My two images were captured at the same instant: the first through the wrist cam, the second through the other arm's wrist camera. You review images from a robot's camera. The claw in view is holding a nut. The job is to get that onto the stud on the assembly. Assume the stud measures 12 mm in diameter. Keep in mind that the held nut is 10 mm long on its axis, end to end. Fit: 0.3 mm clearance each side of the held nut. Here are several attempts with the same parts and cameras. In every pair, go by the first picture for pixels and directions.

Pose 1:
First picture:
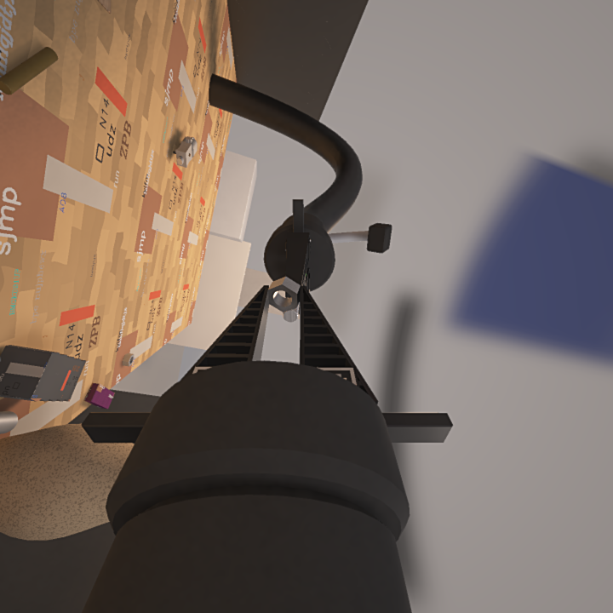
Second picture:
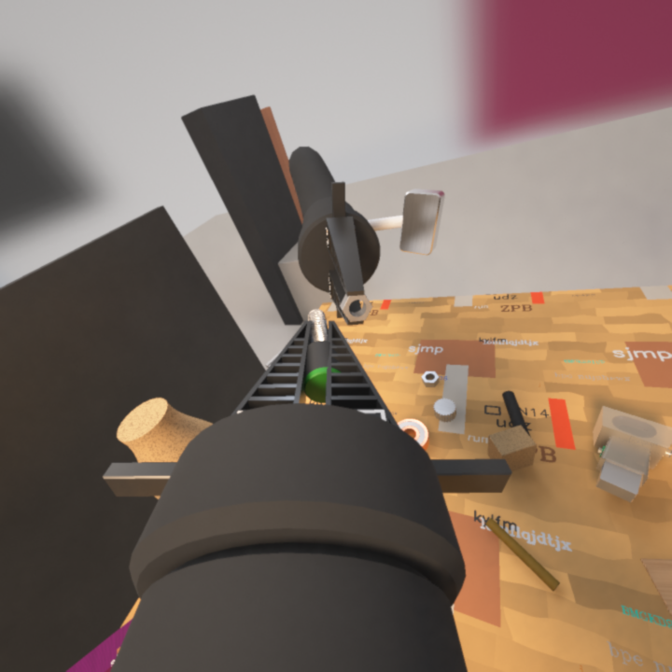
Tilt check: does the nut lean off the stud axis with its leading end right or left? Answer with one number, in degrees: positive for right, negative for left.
9
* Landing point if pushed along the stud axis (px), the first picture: (287, 283)
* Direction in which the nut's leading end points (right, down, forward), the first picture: [0.19, -0.59, 0.78]
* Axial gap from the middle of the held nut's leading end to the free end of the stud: 10.2 mm

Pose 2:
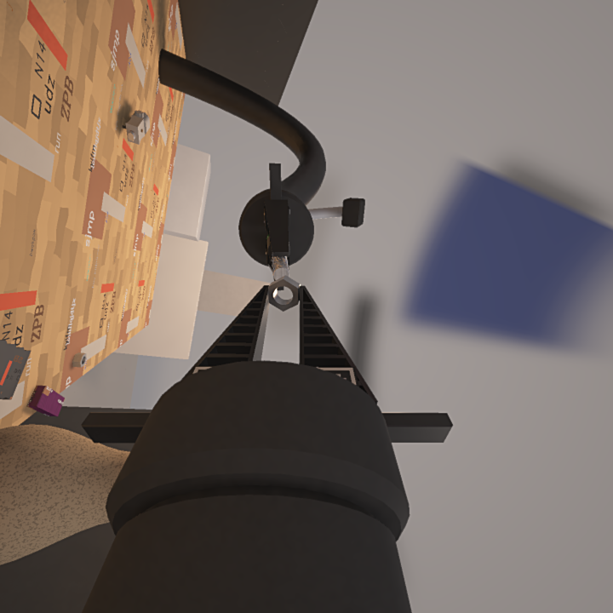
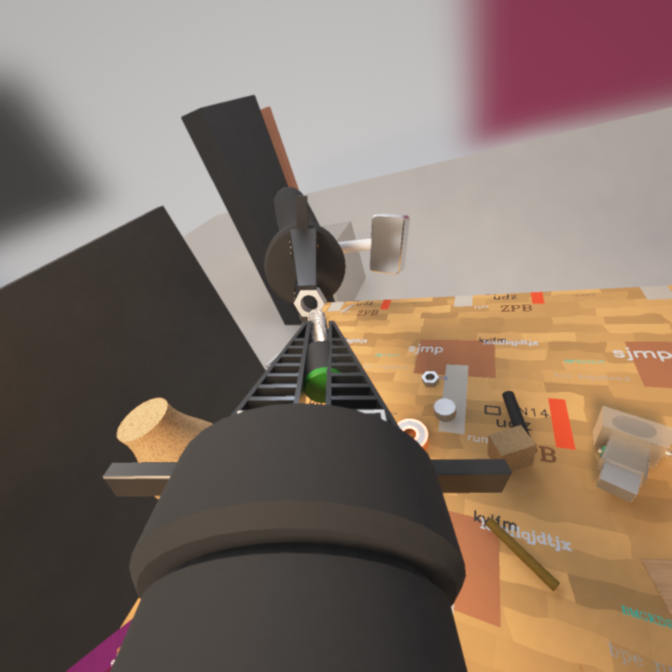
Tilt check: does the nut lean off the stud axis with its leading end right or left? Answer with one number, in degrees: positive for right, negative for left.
12
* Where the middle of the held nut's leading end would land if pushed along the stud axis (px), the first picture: (284, 280)
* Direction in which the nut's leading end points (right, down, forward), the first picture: [0.10, -0.36, 0.93]
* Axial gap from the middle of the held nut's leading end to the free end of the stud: 15.1 mm

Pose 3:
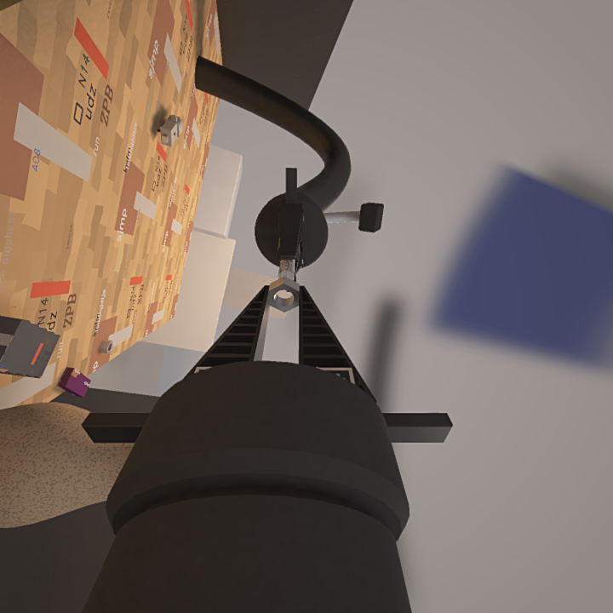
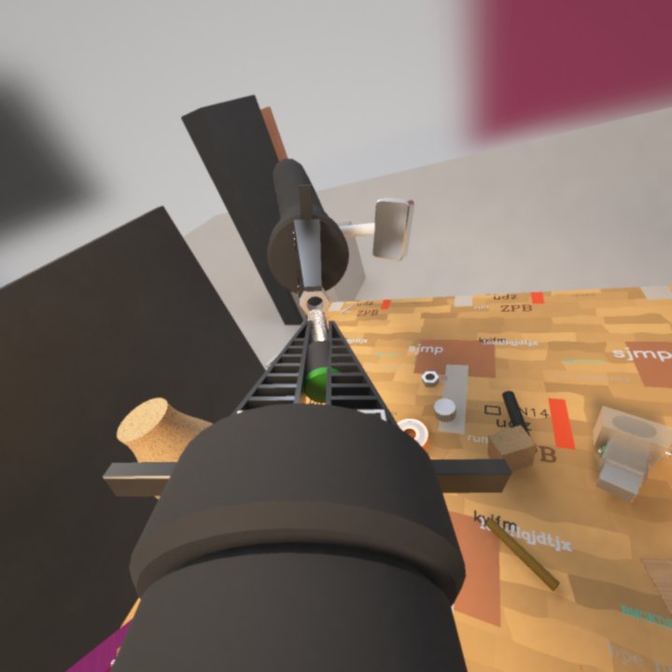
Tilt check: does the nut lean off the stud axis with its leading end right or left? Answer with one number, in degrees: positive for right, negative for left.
0
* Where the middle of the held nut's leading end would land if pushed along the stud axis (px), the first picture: (286, 277)
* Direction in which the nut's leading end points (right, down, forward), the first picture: [-0.02, -0.56, 0.83]
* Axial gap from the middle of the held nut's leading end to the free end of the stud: 18.5 mm

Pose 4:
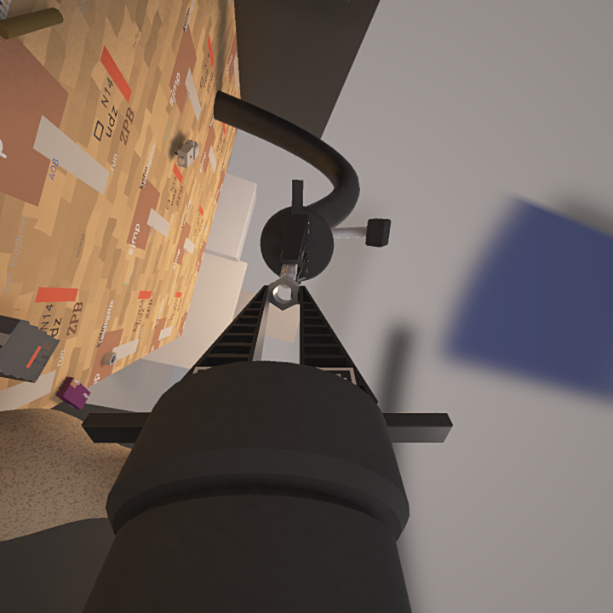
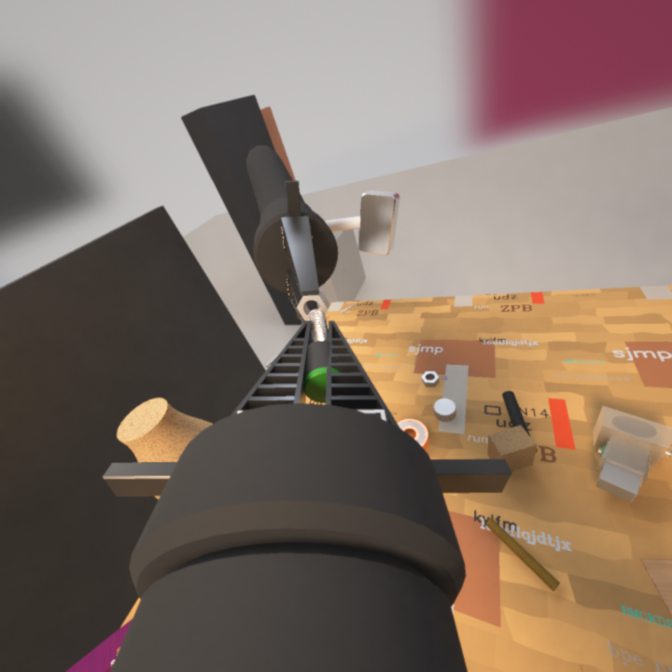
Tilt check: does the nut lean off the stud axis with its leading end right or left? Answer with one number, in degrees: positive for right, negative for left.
9
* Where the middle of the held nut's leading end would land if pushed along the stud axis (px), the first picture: (287, 284)
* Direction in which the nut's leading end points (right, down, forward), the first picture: [0.13, -0.25, 0.96]
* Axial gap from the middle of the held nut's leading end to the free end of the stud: 11.2 mm

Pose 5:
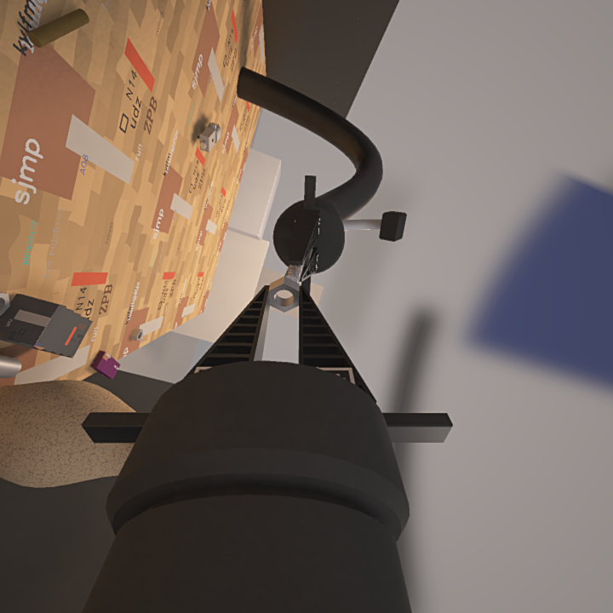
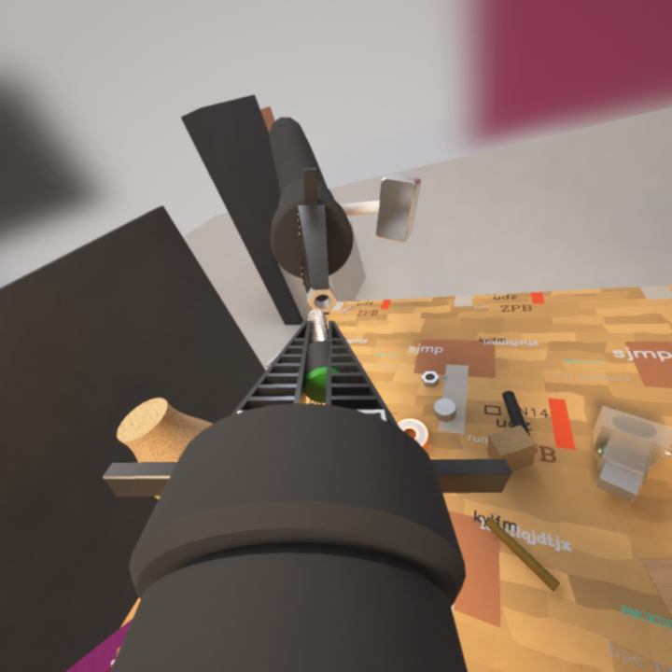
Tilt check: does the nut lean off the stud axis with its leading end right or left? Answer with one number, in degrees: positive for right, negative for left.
-7
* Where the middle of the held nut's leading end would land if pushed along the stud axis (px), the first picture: (290, 275)
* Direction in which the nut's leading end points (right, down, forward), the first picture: [-0.02, -0.56, 0.83]
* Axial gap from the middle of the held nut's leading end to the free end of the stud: 22.3 mm

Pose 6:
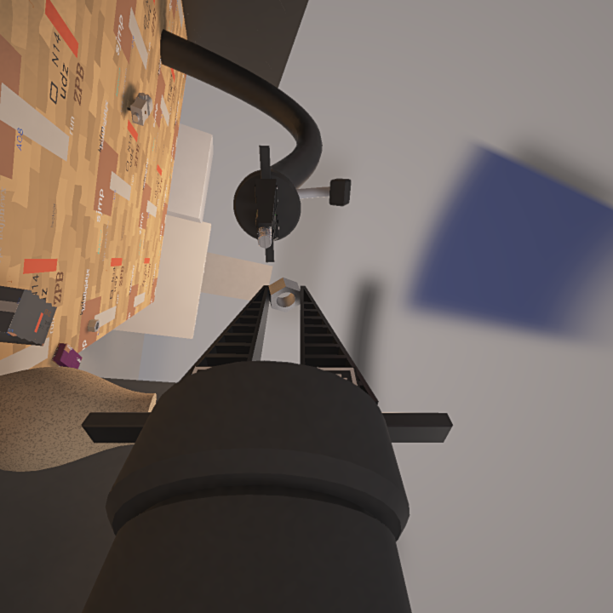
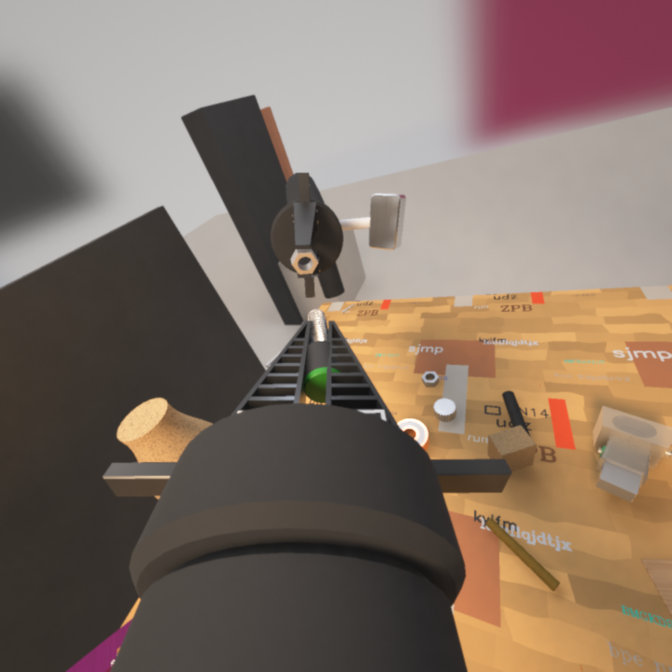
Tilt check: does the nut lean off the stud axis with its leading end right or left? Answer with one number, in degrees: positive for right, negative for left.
-9
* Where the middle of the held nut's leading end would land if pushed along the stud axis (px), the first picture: (280, 247)
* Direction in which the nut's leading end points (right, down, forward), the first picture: [-0.25, -0.67, 0.70]
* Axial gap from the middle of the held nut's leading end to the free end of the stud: 67.9 mm
